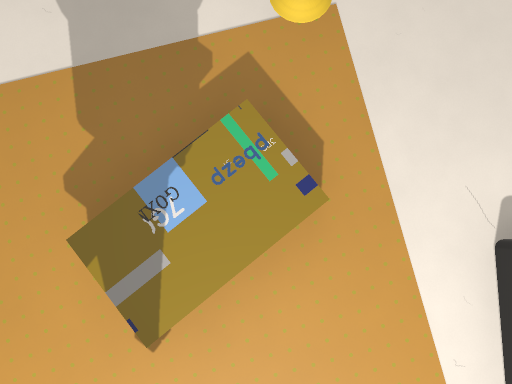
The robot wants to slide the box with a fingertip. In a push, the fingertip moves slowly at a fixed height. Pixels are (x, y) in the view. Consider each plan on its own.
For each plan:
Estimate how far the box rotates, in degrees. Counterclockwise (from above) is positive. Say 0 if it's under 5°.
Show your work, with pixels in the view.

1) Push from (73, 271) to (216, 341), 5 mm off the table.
Center of mass: (202, 219)
Looking along the push, its line passes 61 mm right of the center of mass.
Pushing on the right turns it counterclockwise.
Answer: 23

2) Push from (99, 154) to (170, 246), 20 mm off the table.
Center of mass: (202, 219)
Looking along the push, its line passes 22 mm right of the center of mass.
Pushing on the right turns it counterclockwise.
Answer: 28

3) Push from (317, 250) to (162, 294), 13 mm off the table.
Center of mass: (202, 219)
Looking along the push, its line passes 35 mm left of the center of mass.
Pushing on the left turns it clockwise.
Answer: -15

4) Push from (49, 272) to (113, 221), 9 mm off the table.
Center of mass: (202, 219)
Looking along the push, its line passes 32 mm left of the center of mass.
Pushing on the left turns it clockwise.
Answer: -10

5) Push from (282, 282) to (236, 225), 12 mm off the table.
Center of mass: (202, 219)
Looking along the push, its line passes 14 mm right of the center of mass.
Pushing on the right turns it counterclockwise.
Answer: 15
